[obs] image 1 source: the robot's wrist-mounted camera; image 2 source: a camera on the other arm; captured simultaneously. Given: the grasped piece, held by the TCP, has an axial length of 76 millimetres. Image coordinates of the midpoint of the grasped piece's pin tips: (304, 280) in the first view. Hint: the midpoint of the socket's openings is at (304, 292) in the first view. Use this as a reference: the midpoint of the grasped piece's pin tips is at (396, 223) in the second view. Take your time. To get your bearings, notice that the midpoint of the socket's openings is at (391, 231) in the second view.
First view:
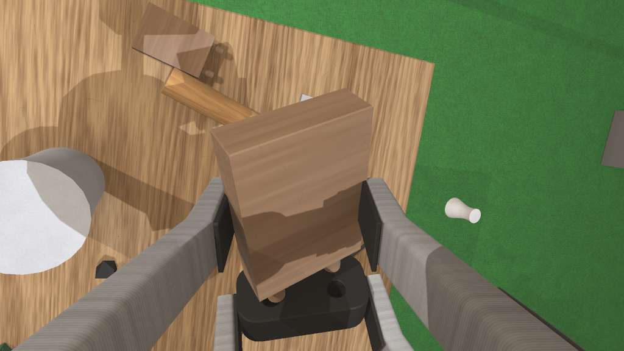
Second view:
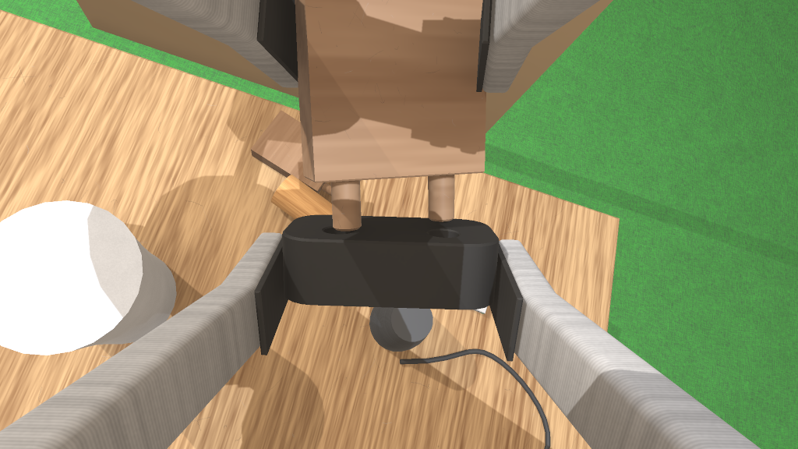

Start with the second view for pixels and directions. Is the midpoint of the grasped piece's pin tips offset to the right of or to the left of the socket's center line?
Right

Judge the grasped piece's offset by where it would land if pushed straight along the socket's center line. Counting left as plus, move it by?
1.1 mm

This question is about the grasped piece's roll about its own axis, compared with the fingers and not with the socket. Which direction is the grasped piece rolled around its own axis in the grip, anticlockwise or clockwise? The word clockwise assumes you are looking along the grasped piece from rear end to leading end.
Anticlockwise

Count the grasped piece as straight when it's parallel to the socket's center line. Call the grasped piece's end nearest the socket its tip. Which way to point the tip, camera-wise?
Away from the camera.

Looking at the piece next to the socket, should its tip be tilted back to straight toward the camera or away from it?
Its tip should be tilted back away from the camera.

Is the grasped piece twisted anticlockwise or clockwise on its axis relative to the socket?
Anticlockwise

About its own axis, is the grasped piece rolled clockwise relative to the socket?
No

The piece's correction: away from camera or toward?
Toward the camera.

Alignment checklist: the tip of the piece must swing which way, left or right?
left

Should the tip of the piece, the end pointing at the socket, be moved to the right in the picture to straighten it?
No

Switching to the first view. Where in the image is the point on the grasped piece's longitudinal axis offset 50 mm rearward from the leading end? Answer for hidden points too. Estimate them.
(299, 188)

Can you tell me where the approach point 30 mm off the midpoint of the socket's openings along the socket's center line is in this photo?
(305, 245)

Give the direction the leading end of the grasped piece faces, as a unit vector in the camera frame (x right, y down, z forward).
[0.03, 0.77, 0.64]

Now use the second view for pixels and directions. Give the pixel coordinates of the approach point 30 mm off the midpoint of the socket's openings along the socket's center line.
(395, 105)

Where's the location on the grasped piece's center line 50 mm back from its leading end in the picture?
(392, 15)

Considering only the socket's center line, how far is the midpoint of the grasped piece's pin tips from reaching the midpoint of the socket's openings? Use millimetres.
0.7 mm

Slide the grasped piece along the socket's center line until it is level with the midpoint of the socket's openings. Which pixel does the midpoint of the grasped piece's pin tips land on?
(395, 226)

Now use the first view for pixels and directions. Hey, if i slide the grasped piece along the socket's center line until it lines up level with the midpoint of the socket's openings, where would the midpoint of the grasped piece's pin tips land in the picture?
(304, 281)
